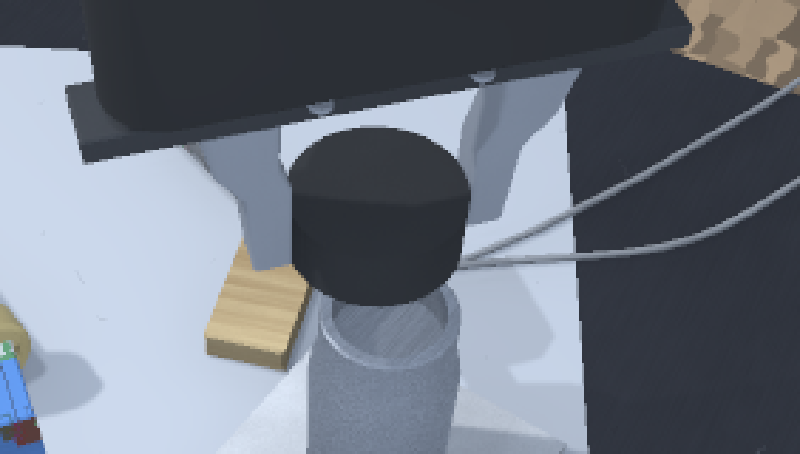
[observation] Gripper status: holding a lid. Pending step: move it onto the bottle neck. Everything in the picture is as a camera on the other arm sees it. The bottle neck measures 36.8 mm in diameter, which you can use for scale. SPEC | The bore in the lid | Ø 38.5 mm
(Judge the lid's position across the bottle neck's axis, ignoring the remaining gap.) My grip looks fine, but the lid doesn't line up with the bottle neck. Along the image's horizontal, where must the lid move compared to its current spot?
To the right of it.
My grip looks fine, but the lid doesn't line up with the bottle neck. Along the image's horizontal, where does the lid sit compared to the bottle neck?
To the left of it.
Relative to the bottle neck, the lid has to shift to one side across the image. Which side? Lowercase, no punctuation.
right
